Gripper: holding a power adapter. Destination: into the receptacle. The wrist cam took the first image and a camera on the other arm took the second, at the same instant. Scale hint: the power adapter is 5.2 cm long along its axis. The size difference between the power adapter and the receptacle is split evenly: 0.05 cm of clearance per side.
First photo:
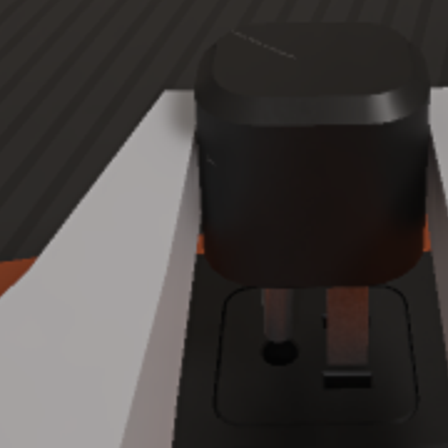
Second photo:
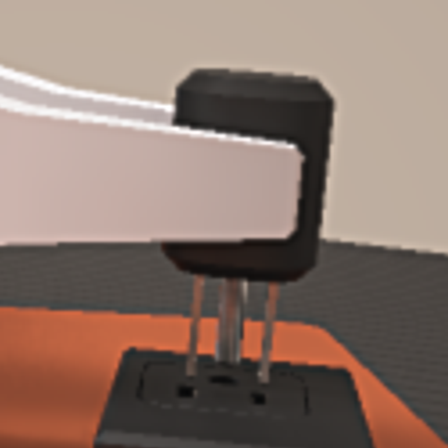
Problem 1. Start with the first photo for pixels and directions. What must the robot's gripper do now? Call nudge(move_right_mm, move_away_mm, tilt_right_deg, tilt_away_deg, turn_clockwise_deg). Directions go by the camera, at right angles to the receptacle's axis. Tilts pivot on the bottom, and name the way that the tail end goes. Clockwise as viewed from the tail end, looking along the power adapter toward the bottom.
nudge(0.2, -0.4, 0, 0, 0)
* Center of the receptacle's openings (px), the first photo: (315, 349)
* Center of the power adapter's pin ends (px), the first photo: (314, 332)
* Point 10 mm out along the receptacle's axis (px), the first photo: (315, 302)
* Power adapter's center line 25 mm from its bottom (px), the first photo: (313, 207)
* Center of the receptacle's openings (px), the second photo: (223, 387)
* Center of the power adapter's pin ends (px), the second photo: (226, 369)
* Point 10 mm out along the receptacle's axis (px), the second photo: (228, 333)
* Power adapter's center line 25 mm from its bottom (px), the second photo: (240, 230)
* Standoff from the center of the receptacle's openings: 3 mm
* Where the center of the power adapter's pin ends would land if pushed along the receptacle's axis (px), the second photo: (225, 387)
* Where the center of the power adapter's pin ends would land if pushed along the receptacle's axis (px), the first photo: (314, 348)
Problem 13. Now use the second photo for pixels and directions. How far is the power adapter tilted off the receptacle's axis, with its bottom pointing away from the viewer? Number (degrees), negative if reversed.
0
